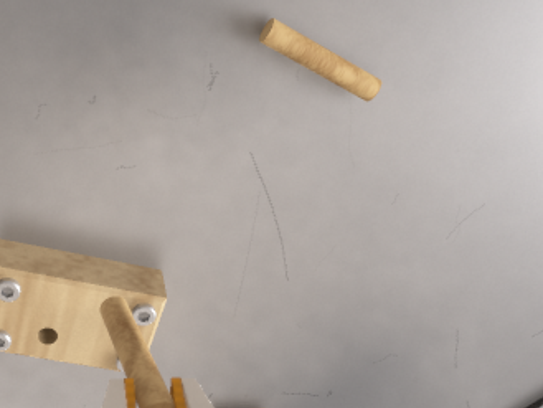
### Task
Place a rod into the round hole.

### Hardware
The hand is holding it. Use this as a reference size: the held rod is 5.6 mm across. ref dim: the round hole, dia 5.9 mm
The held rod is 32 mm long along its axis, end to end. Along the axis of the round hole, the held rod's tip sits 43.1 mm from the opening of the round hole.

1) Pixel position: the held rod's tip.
x=113, y=308
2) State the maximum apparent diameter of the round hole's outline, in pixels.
21 px
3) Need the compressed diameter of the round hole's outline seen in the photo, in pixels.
16 px
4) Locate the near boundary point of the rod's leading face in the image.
x=114, y=296
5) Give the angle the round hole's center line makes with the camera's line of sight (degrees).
37°
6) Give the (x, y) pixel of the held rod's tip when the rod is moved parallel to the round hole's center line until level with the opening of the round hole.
x=106, y=212
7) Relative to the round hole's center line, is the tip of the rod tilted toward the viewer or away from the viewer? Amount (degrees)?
away, 1°
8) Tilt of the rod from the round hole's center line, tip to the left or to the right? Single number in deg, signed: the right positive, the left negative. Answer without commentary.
-12
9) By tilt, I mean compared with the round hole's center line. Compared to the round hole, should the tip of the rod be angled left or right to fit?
Right.
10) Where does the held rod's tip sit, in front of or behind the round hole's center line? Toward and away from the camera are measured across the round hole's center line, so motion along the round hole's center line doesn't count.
in front
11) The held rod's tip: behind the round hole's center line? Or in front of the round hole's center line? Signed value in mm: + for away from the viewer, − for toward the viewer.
-39
